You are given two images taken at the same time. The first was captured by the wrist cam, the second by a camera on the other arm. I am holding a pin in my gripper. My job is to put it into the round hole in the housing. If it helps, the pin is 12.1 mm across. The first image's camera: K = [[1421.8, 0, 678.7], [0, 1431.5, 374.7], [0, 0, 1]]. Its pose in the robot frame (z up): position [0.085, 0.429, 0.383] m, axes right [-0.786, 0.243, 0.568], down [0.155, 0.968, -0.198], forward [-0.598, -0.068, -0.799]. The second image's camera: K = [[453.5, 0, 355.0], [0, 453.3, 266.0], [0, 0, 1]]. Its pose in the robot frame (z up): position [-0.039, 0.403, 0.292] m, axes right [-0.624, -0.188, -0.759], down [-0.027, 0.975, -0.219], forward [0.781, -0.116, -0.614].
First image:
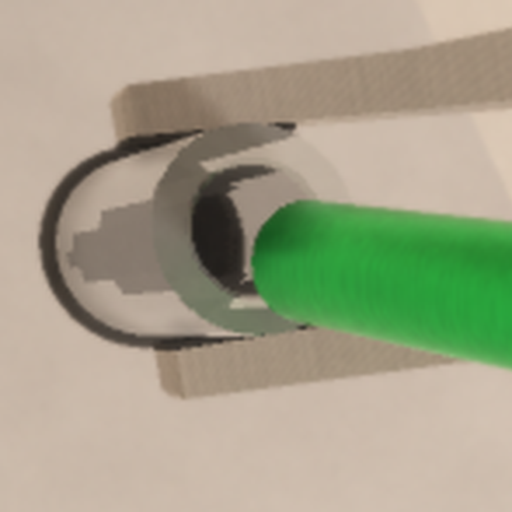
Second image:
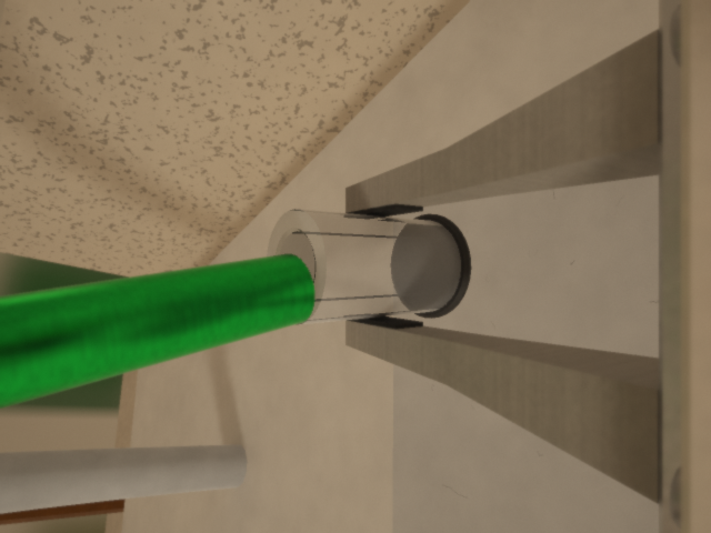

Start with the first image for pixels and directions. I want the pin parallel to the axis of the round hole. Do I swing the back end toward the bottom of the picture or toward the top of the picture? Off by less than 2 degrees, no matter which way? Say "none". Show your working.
Tip at (307, 261)
30 mm back along its center line: (487, 291)
If it were straight, that would be at (453, 246)
The difference has a component of 49.2 px toward the bottom of the picture
At about 12.13 px/mm, that's 49.2 / 12.13 = 4.1 mm
Its back end leans asin(4.1 / 30) = 8° that way, so its tip points toward the top of the picture
=> up
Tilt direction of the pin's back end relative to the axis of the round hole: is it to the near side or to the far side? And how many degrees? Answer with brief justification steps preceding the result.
Tip at (307, 261)
30 mm back along its center line: (487, 291)
If it were straight, that would be at (453, 246)
The difference has a component of 29.8 px to the far side
At about 10.57 px/mm, that's 29.8 / 10.57 = 2.8 mm
Its back end leans asin(2.8 / 30) = 5° that way, so its tip points to the near side
=> 5 degrees to the far side
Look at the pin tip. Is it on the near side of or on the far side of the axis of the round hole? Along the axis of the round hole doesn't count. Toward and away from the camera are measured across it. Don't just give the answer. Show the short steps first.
The first image: tip at (307, 261), round hole at (258, 229)
The second image: tip at (292, 288), round hole at (293, 266)
Let g be the gap along the axis, d the offset away from the first image's camera, and s the offset downward in the first image
s ≈ 3.7 mm
In the first image it looks 4.1 mm out along the axis: 0.36 g + 0.93 d - 0.03 s = 4.1
In the second image it looks 0.2 mm out along the axis: 0.86 g - 0.51 d + 0.01 s = 0.2
Solving: g = 2.3 mm, d = 3.6 mm
=> far side
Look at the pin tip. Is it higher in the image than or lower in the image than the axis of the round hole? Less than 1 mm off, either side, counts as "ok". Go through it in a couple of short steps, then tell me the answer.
Tip at (307, 261), round hole at (258, 229)
Gap along the axis ≈ 2.3 mm
Pushed straight in, it lands at (298, 262)
Its miss has a component of 37.3 px toward the bottom of the picture
Scale that way ≈ 10.19 px/mm
Offset = 37.3 / 10.19 = 3.7 mm
=> lower
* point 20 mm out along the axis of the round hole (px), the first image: (344, 216)
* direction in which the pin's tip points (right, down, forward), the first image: [-0.69, -0.14, 0.71]
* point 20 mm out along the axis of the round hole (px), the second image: (179, 267)
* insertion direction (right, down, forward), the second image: [0.78, 0.00, 0.62]
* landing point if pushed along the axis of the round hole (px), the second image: (303, 288)
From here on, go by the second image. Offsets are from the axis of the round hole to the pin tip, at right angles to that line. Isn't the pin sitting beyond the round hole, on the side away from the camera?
No
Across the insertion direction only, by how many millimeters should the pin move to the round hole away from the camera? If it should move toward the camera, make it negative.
+3.4 mm
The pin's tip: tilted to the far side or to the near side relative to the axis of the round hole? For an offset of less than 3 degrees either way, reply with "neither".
far side
